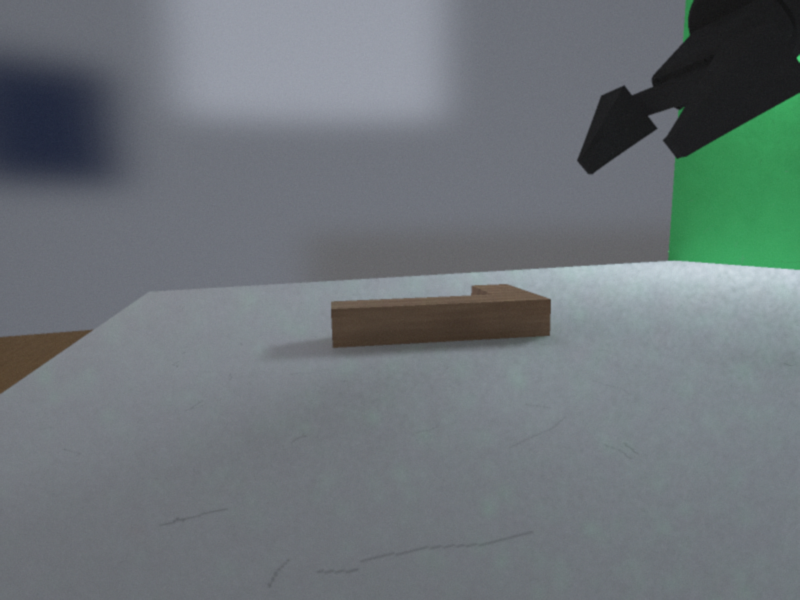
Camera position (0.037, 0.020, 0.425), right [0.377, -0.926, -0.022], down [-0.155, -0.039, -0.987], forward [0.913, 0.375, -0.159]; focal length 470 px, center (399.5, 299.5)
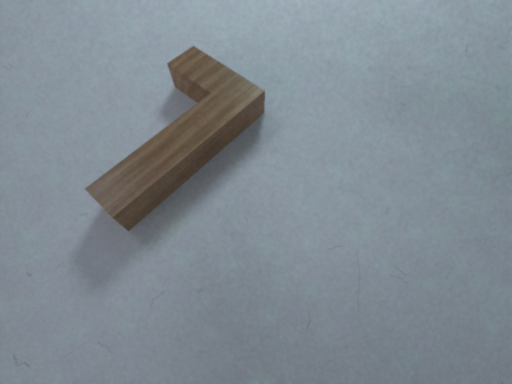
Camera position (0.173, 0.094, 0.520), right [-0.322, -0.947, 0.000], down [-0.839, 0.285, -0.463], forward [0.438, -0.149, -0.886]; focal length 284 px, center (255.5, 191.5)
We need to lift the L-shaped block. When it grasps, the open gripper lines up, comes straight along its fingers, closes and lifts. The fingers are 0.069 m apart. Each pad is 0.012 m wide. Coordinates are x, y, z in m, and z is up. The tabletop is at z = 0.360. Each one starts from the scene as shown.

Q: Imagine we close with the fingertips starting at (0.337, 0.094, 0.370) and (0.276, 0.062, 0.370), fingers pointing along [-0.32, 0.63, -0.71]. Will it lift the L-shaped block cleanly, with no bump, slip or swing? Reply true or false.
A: false

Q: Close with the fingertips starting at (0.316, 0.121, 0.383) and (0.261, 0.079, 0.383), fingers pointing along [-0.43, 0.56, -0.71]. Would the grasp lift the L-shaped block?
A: Yes.
